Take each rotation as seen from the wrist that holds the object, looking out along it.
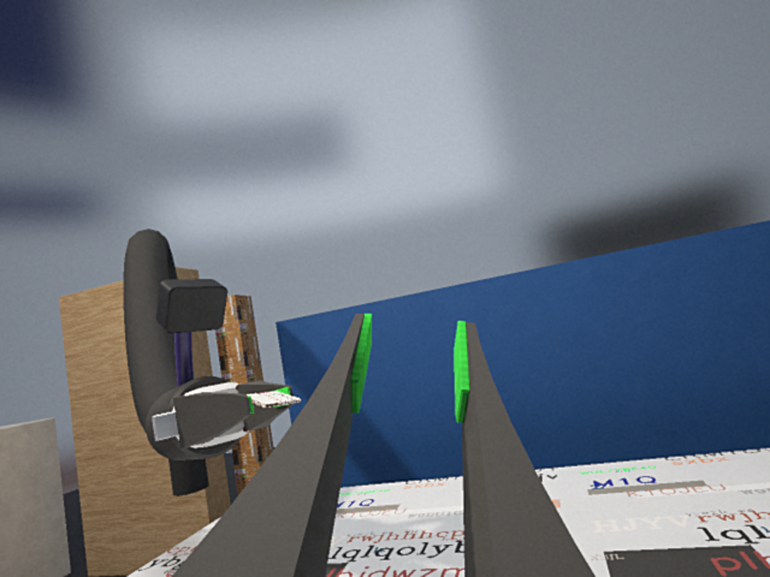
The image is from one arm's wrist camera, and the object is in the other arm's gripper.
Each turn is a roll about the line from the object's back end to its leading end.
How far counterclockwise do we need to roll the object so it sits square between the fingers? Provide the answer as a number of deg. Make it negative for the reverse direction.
-5

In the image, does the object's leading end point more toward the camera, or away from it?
toward

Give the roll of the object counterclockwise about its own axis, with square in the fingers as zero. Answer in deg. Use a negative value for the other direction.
5
